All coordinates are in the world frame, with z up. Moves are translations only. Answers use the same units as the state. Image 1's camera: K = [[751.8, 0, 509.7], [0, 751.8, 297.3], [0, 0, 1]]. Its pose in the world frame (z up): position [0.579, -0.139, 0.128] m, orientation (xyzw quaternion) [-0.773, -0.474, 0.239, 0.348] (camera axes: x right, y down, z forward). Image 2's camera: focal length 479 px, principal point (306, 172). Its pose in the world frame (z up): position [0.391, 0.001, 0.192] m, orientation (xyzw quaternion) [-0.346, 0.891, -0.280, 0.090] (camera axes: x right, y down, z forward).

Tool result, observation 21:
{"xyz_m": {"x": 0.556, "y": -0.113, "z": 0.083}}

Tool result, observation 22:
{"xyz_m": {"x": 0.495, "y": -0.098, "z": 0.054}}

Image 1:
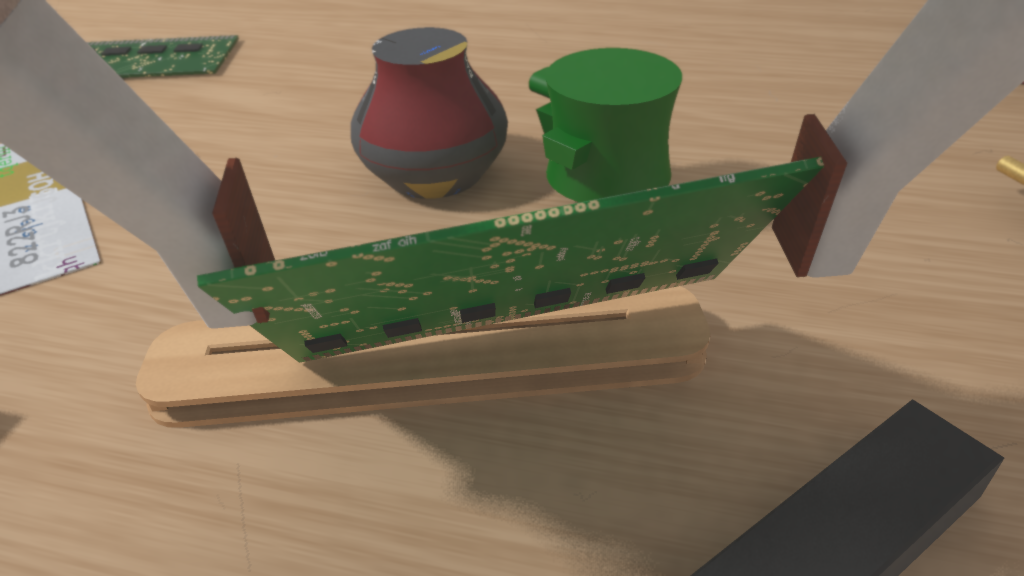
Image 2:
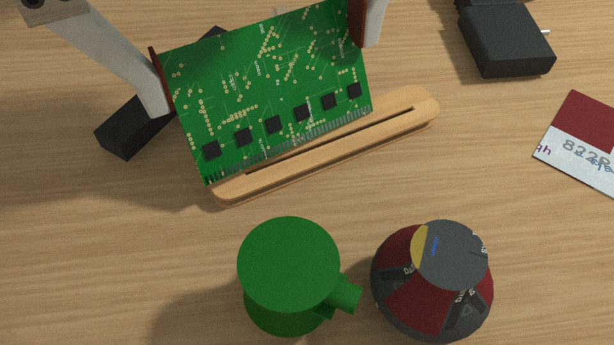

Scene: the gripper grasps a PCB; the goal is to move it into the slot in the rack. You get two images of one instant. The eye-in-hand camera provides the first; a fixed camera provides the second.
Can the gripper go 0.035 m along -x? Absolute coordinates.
{"x": 0.460, "y": -0.098, "z": 0.054}
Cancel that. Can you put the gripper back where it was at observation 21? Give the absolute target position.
{"x": 0.556, "y": -0.113, "z": 0.083}
